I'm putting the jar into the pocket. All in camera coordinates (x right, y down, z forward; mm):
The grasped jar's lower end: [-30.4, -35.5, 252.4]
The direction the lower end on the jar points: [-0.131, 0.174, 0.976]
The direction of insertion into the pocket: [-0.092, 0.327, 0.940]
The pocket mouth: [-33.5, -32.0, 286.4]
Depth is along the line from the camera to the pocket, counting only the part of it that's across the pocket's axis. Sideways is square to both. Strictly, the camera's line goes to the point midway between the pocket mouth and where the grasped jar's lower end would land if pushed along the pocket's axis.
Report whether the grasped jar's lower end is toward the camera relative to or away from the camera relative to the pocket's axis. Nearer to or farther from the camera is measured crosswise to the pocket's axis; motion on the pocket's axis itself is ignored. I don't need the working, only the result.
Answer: toward
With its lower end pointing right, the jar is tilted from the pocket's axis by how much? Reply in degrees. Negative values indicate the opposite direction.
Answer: -2
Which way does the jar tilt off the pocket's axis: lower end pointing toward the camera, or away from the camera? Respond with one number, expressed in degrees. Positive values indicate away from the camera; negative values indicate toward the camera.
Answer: +9
